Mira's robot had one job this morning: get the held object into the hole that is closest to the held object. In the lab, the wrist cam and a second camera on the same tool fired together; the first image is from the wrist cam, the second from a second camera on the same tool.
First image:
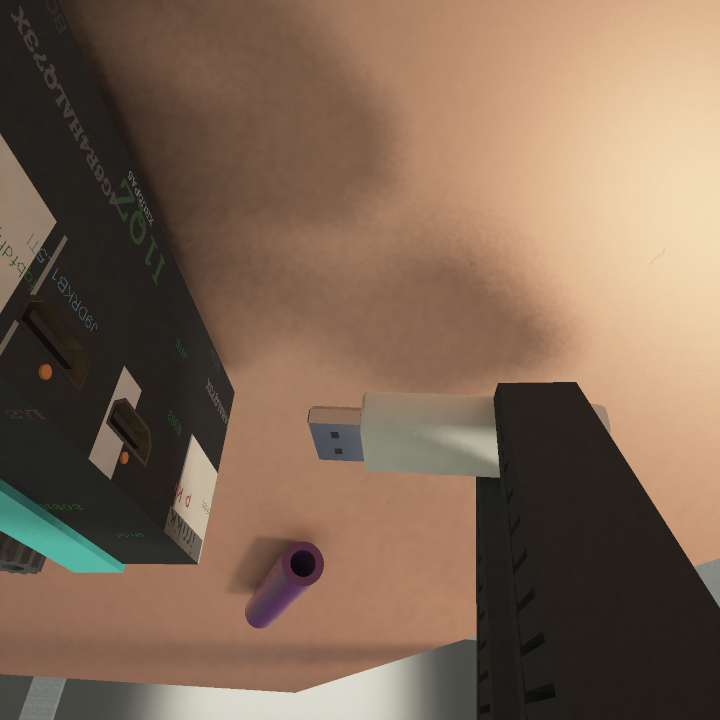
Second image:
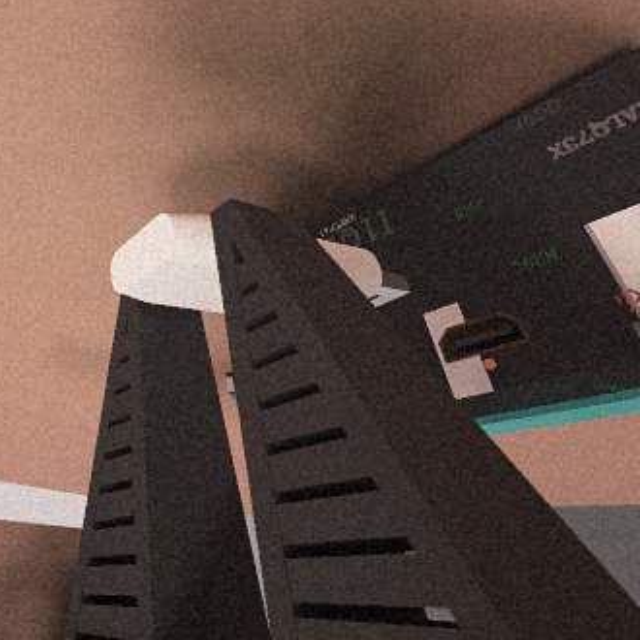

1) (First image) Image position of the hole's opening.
(132, 430)
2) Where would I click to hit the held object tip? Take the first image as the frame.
(314, 430)
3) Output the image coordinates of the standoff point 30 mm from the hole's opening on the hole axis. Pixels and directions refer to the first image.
(301, 428)
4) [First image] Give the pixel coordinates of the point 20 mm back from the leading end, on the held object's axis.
(427, 435)
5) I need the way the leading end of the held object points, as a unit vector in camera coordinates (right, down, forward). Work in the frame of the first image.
[-0.99, -0.03, 0.10]
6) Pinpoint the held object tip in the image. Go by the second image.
(370, 295)
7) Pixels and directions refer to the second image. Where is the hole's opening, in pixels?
(479, 336)
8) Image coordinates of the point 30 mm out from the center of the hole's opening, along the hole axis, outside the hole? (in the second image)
(365, 309)
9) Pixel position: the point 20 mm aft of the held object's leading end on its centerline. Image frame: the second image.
(283, 280)
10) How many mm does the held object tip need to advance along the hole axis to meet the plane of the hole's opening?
31.7 mm
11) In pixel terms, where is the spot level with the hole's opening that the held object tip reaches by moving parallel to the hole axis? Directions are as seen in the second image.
(491, 325)
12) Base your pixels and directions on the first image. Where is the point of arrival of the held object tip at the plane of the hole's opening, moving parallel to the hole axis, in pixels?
(141, 432)
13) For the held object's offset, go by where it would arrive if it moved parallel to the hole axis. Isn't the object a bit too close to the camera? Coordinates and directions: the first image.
No
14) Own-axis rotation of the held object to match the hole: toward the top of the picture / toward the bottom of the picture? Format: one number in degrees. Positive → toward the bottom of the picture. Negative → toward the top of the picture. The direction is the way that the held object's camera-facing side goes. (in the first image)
-2
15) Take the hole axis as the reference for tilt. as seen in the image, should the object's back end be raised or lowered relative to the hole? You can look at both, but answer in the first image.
it should be raised.
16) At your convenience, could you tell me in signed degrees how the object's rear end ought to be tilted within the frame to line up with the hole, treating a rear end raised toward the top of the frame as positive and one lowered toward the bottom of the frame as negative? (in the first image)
+3°
